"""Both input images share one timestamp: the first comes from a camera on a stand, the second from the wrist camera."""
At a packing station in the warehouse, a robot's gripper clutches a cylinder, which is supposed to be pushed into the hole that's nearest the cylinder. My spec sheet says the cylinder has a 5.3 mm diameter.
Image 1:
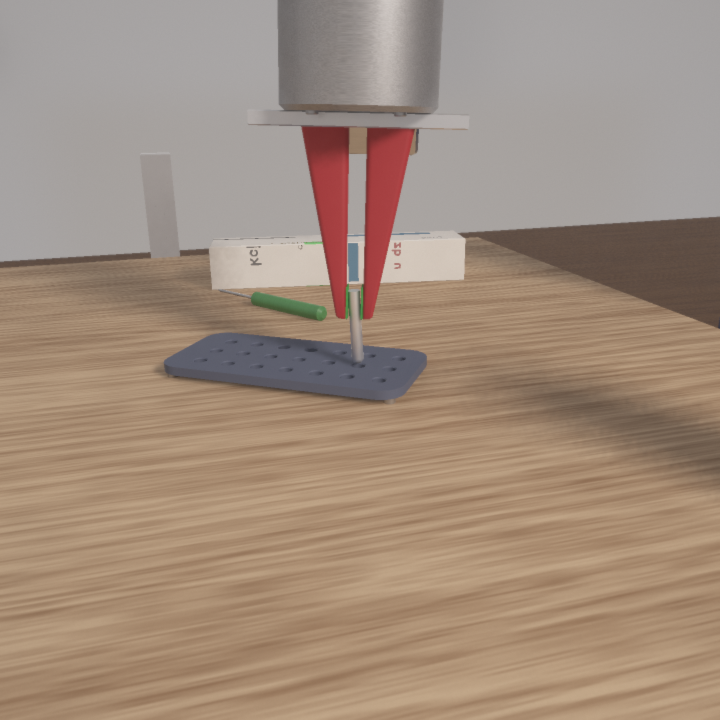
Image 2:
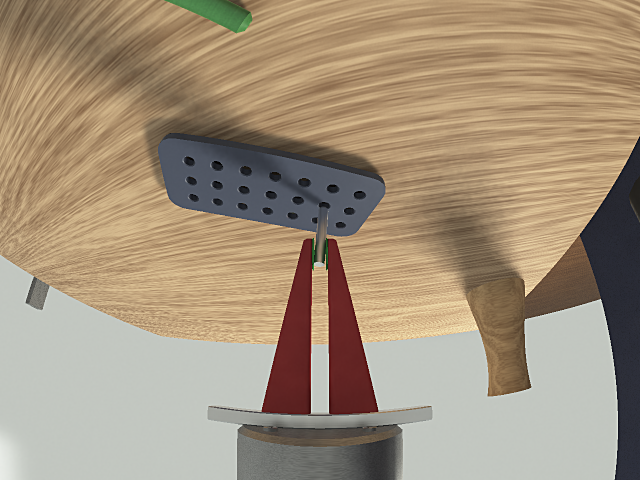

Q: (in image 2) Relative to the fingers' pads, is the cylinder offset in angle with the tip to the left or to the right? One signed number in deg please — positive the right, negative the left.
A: 4
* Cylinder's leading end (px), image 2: (323, 207)
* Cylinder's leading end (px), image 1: (357, 363)
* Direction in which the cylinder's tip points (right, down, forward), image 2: [0.07, -0.86, 0.50]
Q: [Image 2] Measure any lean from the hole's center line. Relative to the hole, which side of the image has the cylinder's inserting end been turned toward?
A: Right
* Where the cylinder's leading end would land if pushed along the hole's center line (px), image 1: (358, 365)
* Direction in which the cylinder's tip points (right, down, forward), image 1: [0.05, 0.94, 0.34]
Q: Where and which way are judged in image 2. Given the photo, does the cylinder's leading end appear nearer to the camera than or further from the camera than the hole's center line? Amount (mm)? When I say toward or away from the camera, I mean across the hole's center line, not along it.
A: 0.2 mm nearer
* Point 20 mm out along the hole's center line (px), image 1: (357, 322)
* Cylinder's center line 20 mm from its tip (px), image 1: (355, 320)
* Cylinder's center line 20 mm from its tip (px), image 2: (321, 239)
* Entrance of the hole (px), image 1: (358, 365)
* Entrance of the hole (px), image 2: (324, 206)
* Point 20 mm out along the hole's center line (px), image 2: (322, 237)
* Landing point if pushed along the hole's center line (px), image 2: (323, 205)
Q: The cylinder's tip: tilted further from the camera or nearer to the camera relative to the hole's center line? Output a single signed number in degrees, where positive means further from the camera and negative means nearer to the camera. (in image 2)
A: -1
